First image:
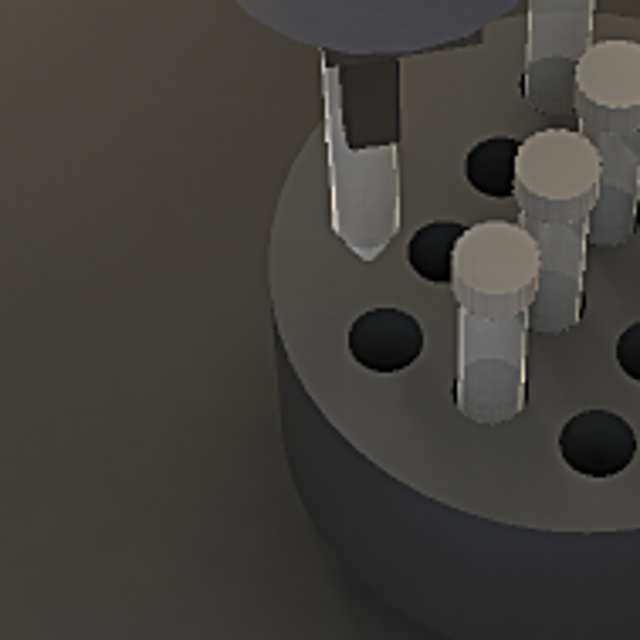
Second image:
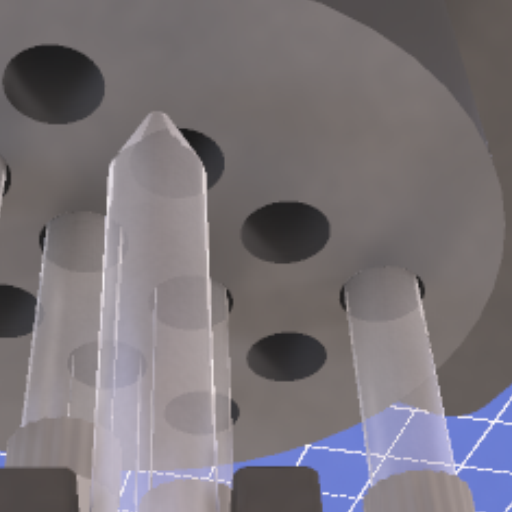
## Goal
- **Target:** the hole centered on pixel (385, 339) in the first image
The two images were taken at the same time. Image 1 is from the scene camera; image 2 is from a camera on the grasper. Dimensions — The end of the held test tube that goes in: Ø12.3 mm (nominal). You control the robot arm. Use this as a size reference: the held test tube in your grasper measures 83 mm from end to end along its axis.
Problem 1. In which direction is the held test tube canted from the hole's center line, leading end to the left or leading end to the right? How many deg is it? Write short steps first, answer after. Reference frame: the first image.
Leading end at [368, 253]
30 mm back along its center line: [363, 162]
If it were straight, that would be at [365, 163]
The difference has a component of 2.6 px to the left
At about 5.57 px/mm, that's 2.6 / 5.57 = 0.5 mm
Its tail end leans asin(0.5 / 30) = 1° that way, so its leading end points to the right
Final answer: Right, 1°
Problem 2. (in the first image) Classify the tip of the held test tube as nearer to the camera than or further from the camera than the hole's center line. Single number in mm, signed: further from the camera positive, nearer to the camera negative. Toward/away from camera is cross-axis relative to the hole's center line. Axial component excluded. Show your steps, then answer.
The first image: leading end at [368, 253], hole at [385, 339]
The second image: leading end at [157, 120], hole at [53, 85]
Let g be the gap along the axis, d the offset away from the first image's camera, and s the offset to the right in the first image
s ≈ -2.9 mm
In the first image it looks 16.2 mm out along the axis: 0.52 g + 0.86 d = 16.2
In the second image it looks 2.6 mm out along the axis: 0.63 g - 0.01 d + 0.77 s = 2.6
Solving: g = 7.9 mm, d = 14.1 mm
Final answer: 14.1
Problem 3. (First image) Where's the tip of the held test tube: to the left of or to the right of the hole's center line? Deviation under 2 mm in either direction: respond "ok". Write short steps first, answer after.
Leading end at [368, 253], hole at [385, 339]
Gap along the axis ≈ 7.8 mm
Pushed straight in, it lands at [368, 276]
Its miss has a component of 15.3 px to the left
Scale that way ≈ 5.28 px/mm
Offset = 15.3 / 5.28 = 2.9 mm
Final answer: Left
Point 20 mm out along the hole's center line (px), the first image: [384, 283]
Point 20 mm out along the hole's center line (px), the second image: [40, 185]
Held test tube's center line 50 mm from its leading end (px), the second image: [154, 440]
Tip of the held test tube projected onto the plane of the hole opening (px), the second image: [158, 83]
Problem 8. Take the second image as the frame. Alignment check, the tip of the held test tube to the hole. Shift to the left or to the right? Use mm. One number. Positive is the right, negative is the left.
-14.4
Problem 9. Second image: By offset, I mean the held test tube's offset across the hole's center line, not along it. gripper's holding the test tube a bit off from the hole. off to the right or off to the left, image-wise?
to the right
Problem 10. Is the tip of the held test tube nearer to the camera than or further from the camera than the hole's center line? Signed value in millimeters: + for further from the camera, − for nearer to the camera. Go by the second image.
-2.0
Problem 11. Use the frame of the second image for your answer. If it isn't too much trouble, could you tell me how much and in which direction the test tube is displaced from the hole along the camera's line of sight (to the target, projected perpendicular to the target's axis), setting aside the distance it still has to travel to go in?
2.0 mm toward the camera
